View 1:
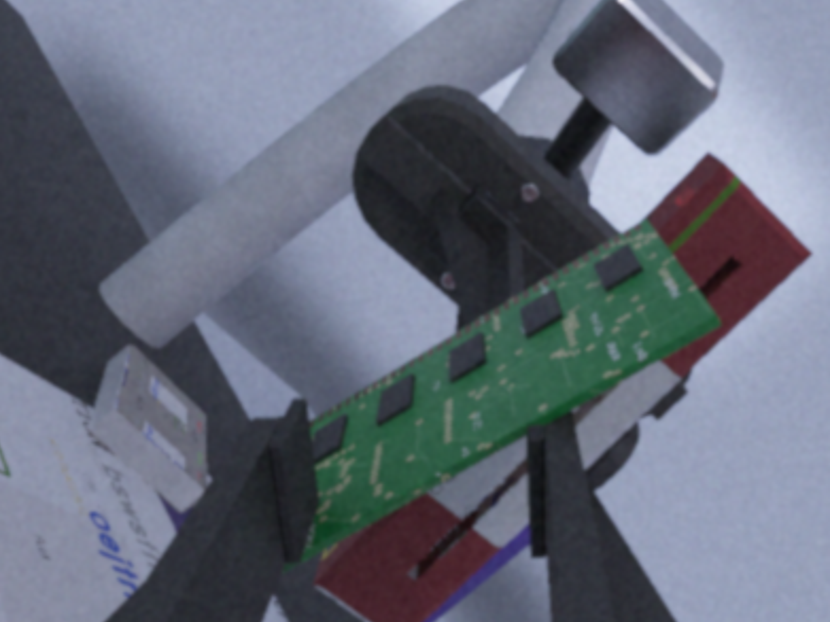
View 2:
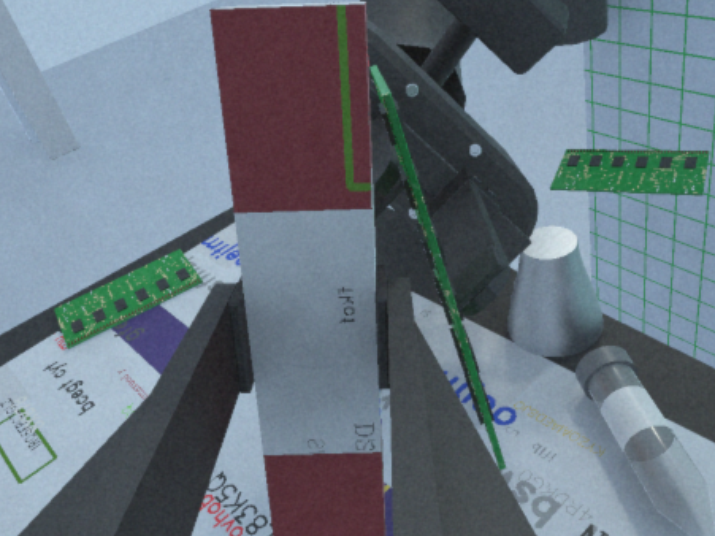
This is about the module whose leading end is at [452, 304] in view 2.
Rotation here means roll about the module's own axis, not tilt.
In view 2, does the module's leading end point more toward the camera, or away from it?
Toward

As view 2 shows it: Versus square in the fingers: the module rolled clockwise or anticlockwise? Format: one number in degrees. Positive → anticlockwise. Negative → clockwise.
-29.9
